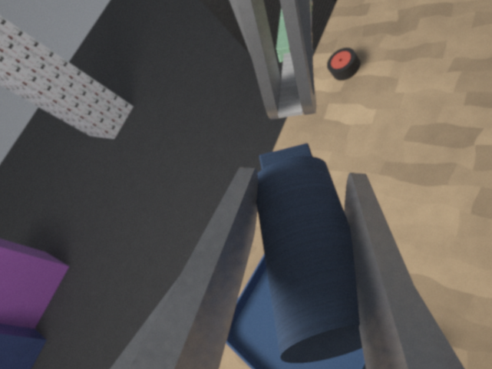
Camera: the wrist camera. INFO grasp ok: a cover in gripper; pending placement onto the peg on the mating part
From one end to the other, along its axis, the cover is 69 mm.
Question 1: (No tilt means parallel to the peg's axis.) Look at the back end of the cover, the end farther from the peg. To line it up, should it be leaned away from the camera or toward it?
Away
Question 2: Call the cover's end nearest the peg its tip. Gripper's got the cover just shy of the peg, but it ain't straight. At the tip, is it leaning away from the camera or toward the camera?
Away
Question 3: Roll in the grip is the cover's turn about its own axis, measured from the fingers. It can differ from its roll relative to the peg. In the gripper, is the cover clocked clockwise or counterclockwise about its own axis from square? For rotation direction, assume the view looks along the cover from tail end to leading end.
Counterclockwise
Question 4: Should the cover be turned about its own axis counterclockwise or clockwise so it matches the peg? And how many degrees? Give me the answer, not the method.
2.0° counterclockwise
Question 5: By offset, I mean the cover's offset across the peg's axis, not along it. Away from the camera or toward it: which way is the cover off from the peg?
toward
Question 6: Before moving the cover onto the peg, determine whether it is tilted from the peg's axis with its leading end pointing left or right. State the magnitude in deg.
12.1° left
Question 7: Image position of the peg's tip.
(290, 114)
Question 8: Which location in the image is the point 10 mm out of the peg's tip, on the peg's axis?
(289, 130)
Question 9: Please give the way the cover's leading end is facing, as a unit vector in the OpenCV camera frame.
[-0.20, -0.64, 0.74]
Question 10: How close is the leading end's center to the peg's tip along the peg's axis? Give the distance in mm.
27 mm
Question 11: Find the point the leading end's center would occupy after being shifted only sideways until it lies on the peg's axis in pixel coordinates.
(287, 160)
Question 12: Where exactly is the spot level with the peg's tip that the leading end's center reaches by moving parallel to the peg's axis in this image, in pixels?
(288, 112)
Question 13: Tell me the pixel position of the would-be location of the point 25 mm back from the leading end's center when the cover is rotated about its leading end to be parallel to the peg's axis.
(282, 213)
